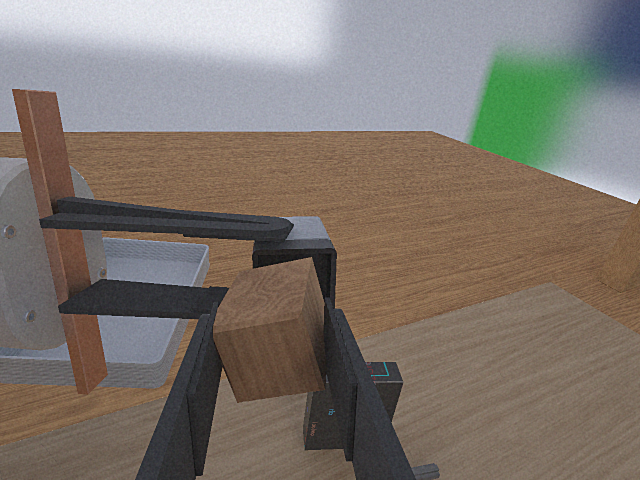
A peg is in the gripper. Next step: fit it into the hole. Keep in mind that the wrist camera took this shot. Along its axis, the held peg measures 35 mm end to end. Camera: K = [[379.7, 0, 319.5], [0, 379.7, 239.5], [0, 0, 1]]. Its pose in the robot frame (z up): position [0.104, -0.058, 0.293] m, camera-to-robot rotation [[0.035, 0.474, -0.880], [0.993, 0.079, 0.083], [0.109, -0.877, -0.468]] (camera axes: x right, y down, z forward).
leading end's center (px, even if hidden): [285, 295]
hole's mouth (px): [295, 287]
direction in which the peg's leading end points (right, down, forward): [0.06, -0.36, 0.93]
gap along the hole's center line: 5.8 mm
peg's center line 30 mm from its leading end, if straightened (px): [290, 345]
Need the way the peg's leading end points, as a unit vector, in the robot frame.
[-0.99, 0.10, -0.11]
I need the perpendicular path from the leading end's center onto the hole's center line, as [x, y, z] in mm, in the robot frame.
[-0.3, 3.6, 0.3]
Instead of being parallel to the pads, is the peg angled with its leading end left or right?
right
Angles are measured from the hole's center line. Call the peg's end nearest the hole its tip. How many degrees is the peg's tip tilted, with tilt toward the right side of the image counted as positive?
11°
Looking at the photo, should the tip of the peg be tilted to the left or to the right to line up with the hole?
To the left.
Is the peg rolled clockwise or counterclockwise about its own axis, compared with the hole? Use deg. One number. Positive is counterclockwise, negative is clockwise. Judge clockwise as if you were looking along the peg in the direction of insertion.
15
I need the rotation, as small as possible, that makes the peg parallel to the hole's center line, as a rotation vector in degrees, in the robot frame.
[-2, -4, 10]
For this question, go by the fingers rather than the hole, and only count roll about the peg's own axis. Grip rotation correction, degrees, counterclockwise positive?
-15°
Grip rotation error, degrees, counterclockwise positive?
+15°
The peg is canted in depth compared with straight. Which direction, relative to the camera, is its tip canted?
Toward the camera
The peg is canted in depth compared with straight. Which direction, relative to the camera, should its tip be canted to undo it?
Away from the camera
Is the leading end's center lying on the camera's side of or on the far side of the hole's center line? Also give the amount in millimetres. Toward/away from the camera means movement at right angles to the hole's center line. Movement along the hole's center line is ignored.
camera's side, 0.3 mm
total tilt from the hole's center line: 11°
